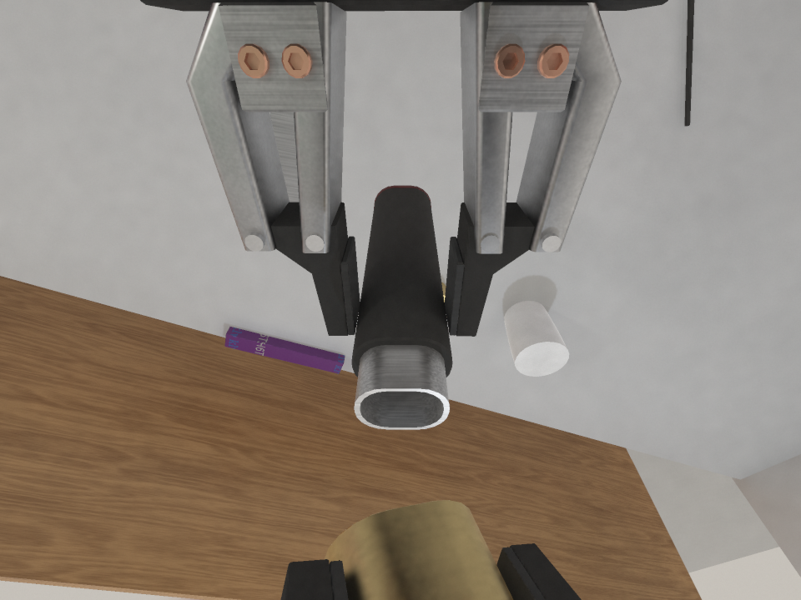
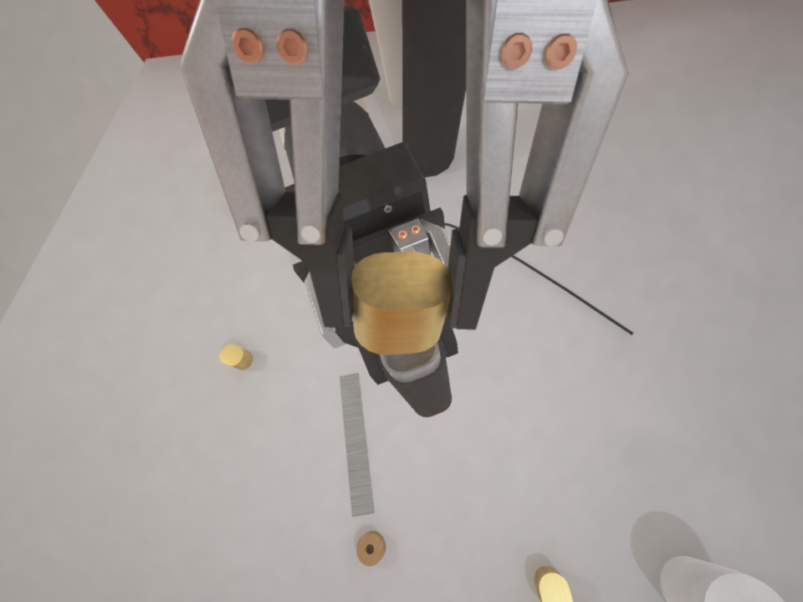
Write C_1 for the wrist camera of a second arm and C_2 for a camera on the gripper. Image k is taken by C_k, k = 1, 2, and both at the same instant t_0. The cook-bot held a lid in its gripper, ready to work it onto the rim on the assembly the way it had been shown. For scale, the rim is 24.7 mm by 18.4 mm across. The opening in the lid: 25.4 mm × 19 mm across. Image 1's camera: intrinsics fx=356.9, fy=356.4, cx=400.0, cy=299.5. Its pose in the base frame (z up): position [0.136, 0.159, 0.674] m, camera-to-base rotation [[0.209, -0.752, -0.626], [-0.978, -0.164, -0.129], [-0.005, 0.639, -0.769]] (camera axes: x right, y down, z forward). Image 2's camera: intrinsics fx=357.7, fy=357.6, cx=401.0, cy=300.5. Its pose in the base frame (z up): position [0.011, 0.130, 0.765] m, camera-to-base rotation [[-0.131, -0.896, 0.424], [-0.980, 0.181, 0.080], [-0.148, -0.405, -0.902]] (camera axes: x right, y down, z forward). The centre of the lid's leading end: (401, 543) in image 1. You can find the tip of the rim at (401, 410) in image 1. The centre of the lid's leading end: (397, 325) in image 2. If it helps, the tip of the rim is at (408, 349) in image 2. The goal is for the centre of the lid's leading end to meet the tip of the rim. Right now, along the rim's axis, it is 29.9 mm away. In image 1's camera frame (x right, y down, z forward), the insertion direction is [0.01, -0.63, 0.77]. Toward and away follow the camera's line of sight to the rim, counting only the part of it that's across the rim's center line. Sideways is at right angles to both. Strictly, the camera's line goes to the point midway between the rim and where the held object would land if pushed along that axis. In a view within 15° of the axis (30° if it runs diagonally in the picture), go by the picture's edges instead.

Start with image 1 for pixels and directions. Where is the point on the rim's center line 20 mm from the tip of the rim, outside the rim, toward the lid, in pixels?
(401, 490)
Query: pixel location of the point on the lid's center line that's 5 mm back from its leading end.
(409, 571)
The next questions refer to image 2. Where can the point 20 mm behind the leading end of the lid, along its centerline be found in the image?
(401, 285)
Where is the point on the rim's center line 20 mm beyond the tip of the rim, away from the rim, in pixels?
(401, 334)
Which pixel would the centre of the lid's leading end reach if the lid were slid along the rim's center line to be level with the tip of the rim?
(409, 350)
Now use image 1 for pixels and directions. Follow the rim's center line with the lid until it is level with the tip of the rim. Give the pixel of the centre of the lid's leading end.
(401, 410)
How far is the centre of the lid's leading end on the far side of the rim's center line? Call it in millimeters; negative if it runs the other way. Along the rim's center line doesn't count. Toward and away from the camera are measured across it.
0.1
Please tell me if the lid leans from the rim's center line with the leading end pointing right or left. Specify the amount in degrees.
left, 17 deg
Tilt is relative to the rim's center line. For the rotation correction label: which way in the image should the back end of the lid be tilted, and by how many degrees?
Left, 17°
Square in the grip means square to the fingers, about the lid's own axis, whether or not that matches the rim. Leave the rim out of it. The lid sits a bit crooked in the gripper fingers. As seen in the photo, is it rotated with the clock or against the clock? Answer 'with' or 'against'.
against
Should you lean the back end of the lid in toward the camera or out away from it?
away
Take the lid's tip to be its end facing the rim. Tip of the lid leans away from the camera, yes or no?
Yes
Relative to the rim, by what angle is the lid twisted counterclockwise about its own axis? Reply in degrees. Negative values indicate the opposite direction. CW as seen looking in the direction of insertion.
-11
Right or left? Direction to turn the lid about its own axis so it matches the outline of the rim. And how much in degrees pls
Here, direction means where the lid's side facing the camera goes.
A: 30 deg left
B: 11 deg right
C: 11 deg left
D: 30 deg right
C
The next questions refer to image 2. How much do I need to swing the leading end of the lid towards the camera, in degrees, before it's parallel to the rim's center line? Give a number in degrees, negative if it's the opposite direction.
-10
